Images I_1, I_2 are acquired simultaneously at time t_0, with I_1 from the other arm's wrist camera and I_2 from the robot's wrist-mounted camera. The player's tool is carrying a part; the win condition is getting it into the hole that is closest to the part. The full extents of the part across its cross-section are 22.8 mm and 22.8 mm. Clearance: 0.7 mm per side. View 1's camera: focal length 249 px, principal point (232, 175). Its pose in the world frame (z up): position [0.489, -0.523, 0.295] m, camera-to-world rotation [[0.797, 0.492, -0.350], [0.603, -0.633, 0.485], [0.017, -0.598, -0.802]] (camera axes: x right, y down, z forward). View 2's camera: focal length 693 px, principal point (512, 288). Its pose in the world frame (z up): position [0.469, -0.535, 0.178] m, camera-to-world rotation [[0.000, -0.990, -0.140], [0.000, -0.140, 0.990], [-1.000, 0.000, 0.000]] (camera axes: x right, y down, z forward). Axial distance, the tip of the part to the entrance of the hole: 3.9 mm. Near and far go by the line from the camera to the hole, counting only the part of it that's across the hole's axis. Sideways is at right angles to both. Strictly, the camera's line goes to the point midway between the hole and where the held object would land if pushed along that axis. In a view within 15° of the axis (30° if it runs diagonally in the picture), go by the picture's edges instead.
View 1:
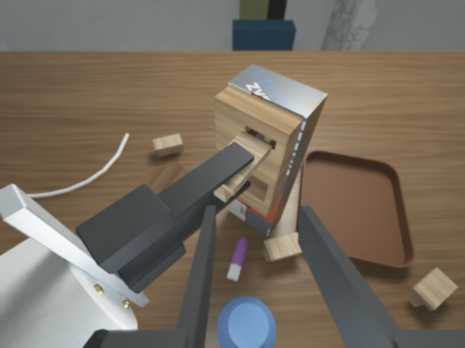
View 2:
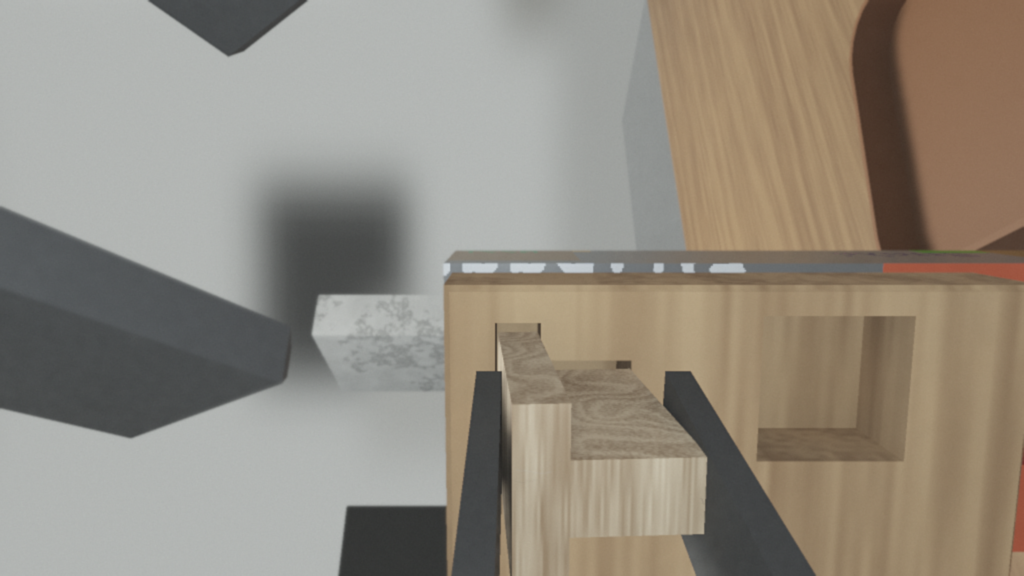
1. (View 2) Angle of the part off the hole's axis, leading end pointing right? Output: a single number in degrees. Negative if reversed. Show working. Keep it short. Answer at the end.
Leading end at (564, 396)
30 mm back along its center line: (594, 464)
If it were straight, that would be at (581, 464)
The difference has a component of 13.3 px right
At about 7.72 px/mm, that's 13.3 / 7.72 = 1.7 mm
Its rear end leans asin(1.7 / 30) = 3° that way, so its leading end points left
Answer: -3

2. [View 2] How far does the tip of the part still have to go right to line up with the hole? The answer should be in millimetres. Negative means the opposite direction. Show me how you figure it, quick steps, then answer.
Leading end at (564, 396), hole at (563, 389)
Gap along the axis ≈ 3.9 mm
Pushed straight in, it lands at (562, 389)
Its miss has a component of 0.5 px left
Scale that way ≈ 5.62 px/mm
Offset = 0.5 / 5.62 = 0.1 mm
Answer: 0.1
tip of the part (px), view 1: (255, 149)
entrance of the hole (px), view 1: (258, 146)
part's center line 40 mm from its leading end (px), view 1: (218, 190)
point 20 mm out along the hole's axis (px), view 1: (241, 163)
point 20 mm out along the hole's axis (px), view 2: (572, 428)
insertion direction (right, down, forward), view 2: [0.00, -0.14, 0.99]
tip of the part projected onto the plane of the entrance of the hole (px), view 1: (258, 146)
